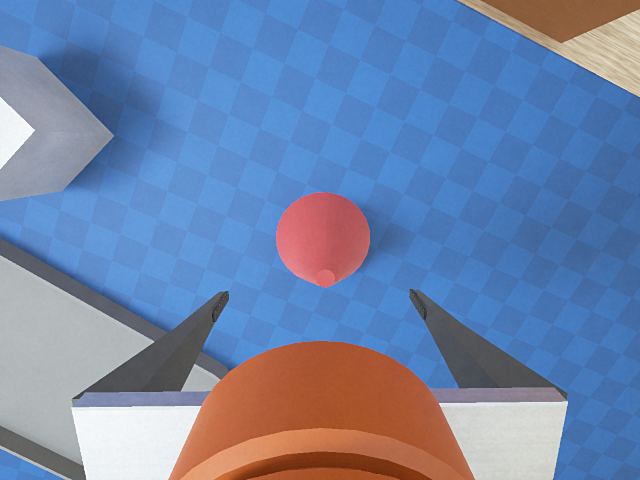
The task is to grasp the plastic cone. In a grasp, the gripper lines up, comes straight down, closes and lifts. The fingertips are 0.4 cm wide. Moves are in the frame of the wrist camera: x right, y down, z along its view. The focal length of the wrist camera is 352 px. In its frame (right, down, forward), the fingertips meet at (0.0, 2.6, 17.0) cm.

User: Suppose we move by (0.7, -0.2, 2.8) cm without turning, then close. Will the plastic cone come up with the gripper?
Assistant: No
